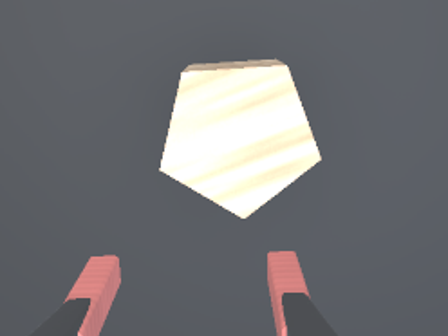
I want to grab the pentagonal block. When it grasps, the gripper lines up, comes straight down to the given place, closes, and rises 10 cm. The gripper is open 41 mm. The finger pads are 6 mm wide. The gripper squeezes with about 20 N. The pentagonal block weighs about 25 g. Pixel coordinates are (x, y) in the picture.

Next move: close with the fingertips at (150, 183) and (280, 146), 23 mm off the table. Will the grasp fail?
Yes
